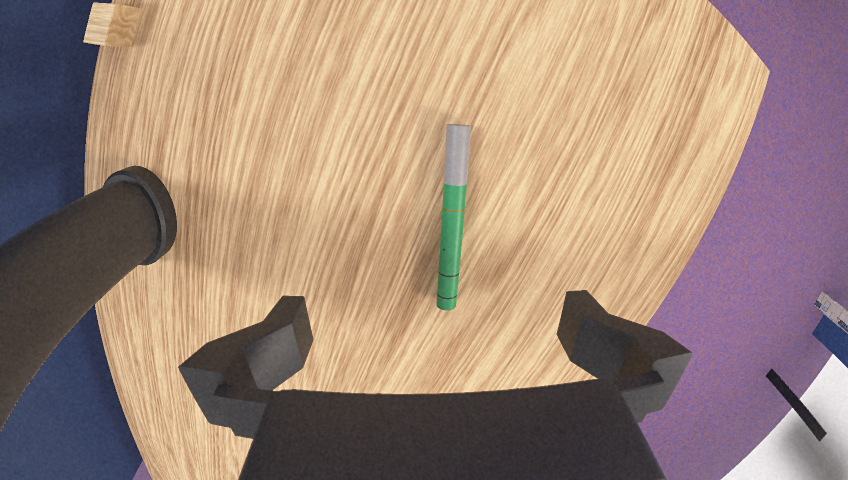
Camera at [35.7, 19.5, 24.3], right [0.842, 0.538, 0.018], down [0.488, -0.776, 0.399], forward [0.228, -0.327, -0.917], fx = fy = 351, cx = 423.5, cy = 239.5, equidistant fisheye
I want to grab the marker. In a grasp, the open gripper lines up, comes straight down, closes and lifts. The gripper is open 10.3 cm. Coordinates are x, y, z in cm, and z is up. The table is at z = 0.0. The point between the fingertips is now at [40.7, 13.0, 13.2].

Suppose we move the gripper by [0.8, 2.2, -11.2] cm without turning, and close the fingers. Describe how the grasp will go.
The fingers miss it, and close on air.

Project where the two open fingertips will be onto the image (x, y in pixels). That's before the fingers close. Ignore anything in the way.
[379, 201] and [530, 200]

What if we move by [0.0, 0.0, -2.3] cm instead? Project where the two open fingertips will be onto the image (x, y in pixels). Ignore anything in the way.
[322, 289] and [544, 285]

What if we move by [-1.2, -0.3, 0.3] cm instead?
[278, 315] and [538, 313]

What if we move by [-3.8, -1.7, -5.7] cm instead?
[266, 247] and [451, 245]

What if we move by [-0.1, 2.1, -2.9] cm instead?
[342, 247] and [567, 244]

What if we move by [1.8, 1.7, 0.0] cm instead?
[367, 312] and [612, 302]

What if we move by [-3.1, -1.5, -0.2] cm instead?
[235, 305] and [481, 307]

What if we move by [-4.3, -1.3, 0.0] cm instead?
[211, 289] and [460, 292]

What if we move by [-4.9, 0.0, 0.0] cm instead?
[205, 259] and [466, 258]
